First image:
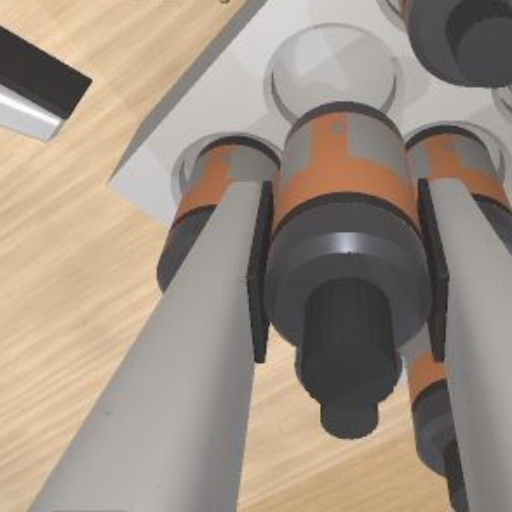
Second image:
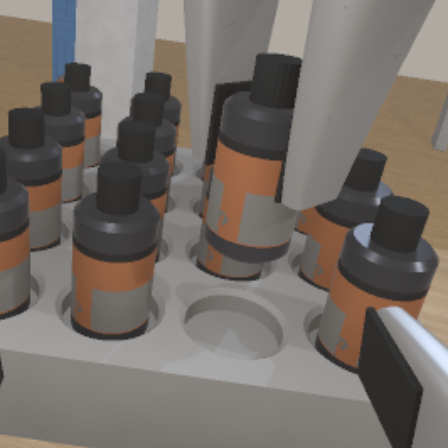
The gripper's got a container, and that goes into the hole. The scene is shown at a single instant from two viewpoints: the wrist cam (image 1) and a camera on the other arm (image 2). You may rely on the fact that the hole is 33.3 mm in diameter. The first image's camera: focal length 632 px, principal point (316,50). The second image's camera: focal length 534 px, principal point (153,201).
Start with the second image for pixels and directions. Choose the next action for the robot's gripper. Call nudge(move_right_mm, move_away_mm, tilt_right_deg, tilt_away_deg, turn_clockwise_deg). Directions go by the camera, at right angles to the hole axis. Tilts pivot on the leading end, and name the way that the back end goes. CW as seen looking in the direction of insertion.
nudge(1.3, -2.2, 0, 0, 0)

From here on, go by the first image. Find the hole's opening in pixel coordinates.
(333,89)

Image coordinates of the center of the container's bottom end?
(344,150)

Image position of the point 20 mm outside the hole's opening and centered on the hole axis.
(333,127)

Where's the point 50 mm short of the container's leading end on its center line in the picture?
(348,331)

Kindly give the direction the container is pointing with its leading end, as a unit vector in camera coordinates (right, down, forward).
[0.03, -0.40, 0.92]

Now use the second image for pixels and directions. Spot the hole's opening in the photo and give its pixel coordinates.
(234,320)

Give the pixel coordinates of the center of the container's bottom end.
(245,243)

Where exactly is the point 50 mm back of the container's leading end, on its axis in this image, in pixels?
(275,87)

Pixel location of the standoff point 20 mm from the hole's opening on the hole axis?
(244,270)

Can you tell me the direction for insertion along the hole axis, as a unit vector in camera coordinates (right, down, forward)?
[-0.09, 0.89, 0.44]

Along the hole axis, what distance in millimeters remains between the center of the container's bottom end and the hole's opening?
28.3 mm

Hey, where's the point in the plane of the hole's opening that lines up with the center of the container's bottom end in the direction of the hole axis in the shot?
(231,315)

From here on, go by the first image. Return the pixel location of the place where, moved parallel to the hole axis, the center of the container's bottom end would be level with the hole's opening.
(342,92)

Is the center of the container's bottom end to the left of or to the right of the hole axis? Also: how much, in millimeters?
Right, 2.4 mm
